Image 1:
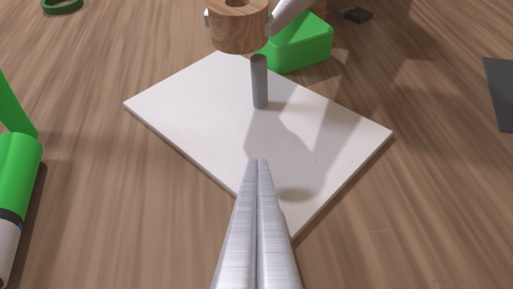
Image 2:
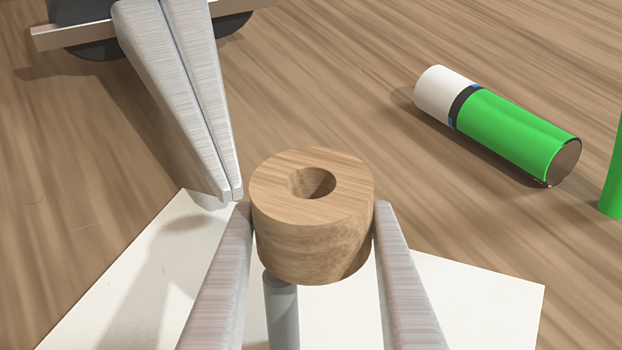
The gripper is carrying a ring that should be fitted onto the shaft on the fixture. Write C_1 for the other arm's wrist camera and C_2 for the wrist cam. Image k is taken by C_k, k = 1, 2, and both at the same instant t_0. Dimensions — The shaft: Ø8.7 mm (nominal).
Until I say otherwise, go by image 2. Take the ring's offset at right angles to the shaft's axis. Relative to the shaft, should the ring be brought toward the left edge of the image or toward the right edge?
It should be brought toward the left edge.
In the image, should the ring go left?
Yes
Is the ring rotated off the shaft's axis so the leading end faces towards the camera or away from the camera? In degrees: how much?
0°
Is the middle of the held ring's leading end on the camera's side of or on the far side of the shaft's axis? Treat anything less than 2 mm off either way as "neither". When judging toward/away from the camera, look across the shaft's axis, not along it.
neither
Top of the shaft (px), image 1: [258, 57]
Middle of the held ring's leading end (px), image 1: [239, 39]
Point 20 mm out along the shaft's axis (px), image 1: [256, 19]
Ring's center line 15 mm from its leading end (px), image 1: [237, 9]
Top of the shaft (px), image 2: [279, 272]
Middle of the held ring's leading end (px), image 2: [314, 243]
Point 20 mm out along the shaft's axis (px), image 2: [274, 212]
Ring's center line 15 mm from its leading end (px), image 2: [311, 195]
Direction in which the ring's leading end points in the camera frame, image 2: [0.04, 0.78, 0.62]
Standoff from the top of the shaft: 9 mm
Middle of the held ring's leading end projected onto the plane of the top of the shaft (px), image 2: [314, 268]
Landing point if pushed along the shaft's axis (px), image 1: [241, 55]
